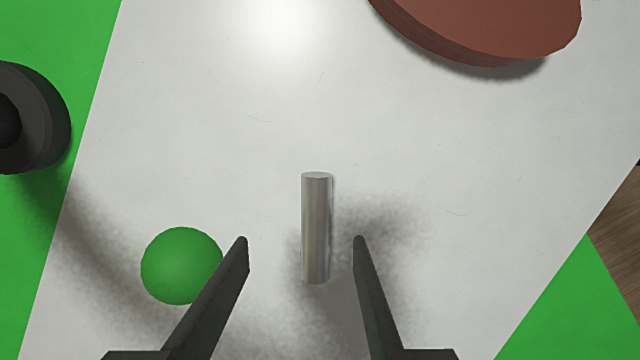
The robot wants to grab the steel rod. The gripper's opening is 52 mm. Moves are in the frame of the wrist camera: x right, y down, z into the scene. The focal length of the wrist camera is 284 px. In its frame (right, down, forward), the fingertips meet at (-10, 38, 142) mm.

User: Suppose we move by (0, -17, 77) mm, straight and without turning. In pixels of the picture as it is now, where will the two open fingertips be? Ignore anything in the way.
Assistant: (274, 207) and (341, 206)

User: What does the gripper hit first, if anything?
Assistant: Nothing

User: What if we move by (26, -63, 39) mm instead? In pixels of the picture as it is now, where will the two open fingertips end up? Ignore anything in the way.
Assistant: (305, 141) and (387, 140)
